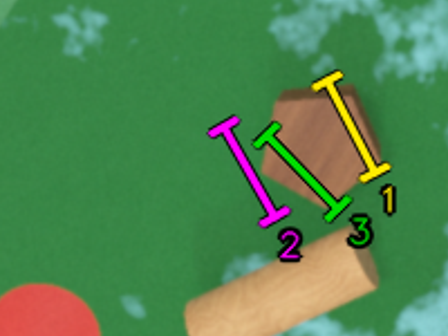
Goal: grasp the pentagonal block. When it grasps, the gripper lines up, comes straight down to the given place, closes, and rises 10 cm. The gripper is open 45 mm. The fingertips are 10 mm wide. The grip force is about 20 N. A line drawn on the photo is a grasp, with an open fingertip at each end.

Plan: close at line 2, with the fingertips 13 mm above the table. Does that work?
No.
